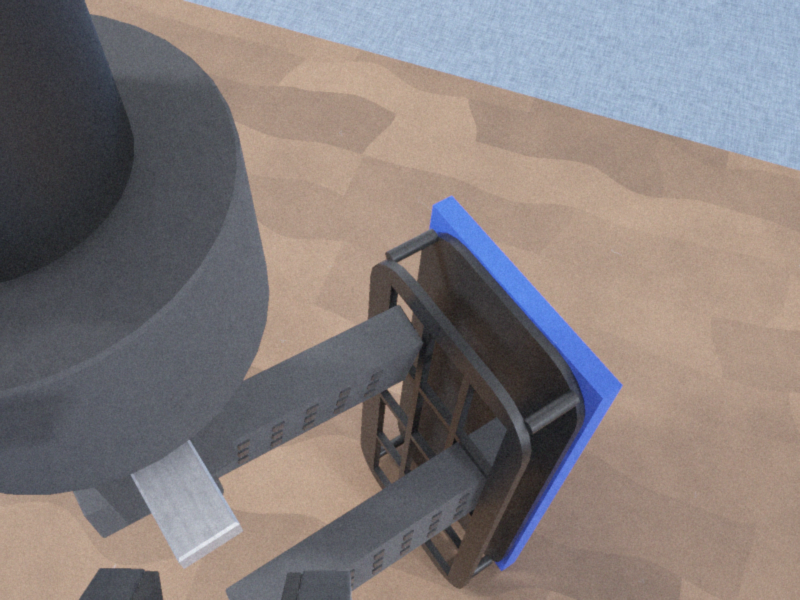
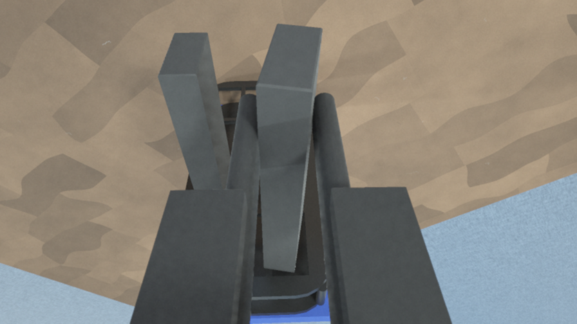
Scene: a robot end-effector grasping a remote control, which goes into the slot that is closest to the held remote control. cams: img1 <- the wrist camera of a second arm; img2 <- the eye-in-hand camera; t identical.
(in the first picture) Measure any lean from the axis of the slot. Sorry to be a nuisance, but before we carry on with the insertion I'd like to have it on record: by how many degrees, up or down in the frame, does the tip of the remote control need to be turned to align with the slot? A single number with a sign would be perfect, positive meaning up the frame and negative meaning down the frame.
+2°

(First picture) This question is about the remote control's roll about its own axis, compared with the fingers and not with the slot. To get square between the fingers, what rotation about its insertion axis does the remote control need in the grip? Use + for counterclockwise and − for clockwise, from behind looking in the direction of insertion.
9°

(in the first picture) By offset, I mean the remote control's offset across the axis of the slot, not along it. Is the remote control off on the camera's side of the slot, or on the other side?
the camera's side

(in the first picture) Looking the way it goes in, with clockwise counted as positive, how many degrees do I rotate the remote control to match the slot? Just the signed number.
-10

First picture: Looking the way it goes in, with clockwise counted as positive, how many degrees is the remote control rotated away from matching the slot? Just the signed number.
+10

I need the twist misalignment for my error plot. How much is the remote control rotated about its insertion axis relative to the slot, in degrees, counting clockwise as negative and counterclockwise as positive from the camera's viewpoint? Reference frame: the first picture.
-10°

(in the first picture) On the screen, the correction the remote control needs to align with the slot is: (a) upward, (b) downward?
(a) upward

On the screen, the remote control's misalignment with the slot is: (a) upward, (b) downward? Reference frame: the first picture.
(b) downward

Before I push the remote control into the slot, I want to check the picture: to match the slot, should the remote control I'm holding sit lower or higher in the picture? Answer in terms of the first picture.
higher
